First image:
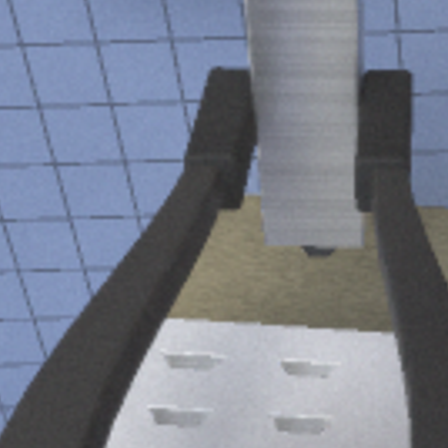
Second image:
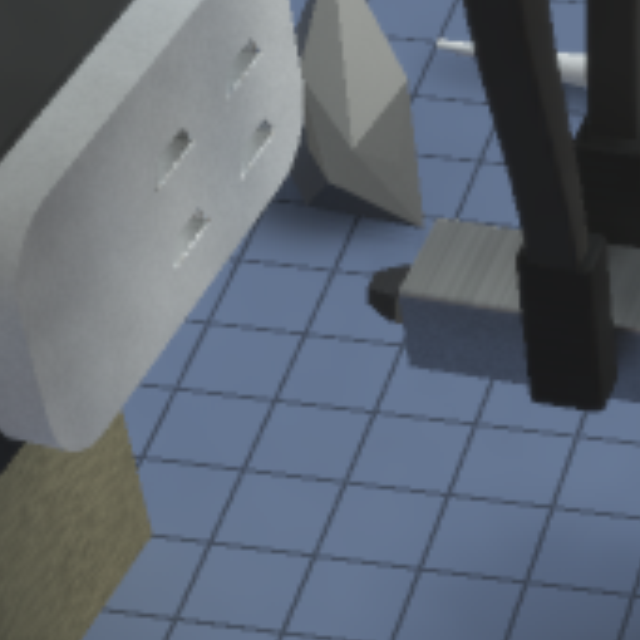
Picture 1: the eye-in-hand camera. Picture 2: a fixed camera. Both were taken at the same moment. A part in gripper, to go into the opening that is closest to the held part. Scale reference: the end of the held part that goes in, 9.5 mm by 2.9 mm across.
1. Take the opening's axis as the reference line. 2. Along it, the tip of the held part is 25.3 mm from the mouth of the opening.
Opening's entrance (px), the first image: (308, 368)
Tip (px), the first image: (319, 253)
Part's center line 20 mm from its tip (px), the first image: (313, 153)
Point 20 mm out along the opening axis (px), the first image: (311, 281)
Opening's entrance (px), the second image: (190, 234)
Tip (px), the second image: (372, 284)
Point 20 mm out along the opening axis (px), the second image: (335, 264)
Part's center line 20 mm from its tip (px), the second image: (525, 307)
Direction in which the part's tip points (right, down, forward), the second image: [-0.97, -0.17, 0.16]
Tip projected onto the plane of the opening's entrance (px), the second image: (188, 245)
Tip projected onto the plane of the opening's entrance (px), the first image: (314, 364)
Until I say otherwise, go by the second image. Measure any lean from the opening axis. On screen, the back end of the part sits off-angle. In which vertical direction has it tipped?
Up
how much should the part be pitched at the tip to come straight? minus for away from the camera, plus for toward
-3.0°
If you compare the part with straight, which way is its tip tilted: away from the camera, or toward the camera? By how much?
Toward the camera, 3.0 degrees
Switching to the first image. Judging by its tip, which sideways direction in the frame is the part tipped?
Right
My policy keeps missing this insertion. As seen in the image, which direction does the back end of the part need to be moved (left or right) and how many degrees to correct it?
Right, 4.1 degrees
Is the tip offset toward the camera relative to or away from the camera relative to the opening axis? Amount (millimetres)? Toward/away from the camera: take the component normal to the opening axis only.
1.0 mm away
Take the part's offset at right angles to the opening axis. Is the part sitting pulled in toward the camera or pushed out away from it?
Pushed out away from the camera, 1.0 mm.
